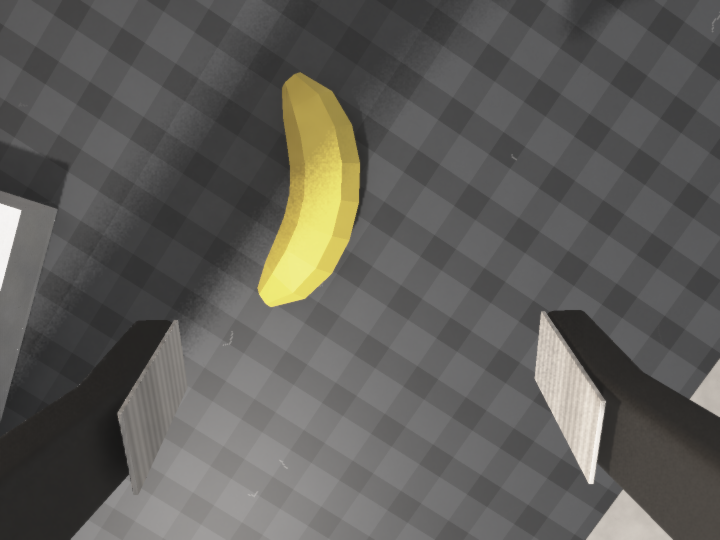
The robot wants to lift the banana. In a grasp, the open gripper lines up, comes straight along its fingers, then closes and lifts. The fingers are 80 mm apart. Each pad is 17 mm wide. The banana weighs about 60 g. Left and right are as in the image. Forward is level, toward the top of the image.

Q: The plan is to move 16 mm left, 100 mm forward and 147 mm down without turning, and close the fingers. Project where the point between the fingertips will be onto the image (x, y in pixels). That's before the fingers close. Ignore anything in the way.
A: (321, 49)

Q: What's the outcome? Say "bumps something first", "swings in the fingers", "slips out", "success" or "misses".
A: misses

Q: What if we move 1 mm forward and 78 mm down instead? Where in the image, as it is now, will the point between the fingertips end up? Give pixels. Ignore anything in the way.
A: (359, 292)

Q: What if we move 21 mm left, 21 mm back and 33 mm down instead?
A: (286, 393)

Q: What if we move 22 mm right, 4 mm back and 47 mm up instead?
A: (506, 450)

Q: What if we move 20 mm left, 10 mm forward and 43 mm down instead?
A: (290, 279)

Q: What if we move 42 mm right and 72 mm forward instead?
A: (556, 17)

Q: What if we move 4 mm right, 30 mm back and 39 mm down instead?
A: (372, 418)

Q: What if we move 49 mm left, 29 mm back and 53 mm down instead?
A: (206, 398)
